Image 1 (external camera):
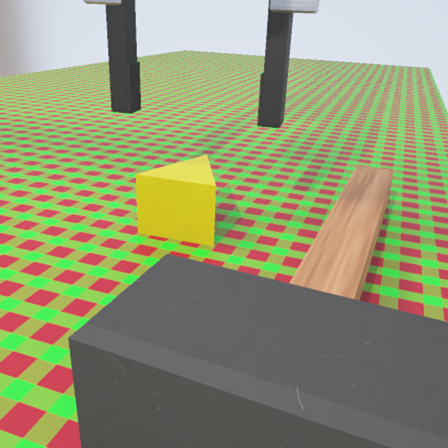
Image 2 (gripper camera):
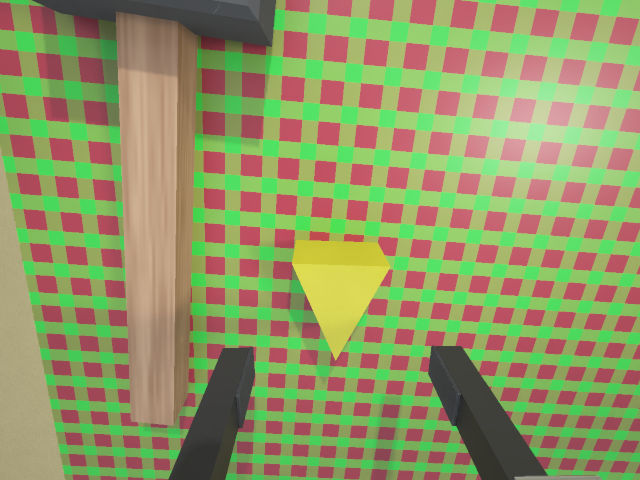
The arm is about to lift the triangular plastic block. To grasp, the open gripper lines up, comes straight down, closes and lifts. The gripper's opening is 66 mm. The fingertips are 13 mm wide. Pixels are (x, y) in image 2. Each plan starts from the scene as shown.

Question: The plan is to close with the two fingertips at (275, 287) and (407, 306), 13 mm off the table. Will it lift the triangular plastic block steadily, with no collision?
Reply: Yes.

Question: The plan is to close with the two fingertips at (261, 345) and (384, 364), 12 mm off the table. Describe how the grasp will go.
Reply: The fingers miss it, and close on air.

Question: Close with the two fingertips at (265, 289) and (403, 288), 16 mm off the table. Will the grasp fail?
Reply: No

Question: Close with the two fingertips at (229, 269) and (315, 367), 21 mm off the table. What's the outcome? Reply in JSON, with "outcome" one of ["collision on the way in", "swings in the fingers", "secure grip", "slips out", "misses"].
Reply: {"outcome": "misses"}

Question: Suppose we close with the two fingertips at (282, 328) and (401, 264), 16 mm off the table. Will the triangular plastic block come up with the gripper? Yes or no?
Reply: Yes

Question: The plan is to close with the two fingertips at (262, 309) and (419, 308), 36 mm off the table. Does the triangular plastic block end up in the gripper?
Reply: No

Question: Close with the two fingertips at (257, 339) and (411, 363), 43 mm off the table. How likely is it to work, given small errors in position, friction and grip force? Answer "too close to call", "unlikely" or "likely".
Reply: unlikely
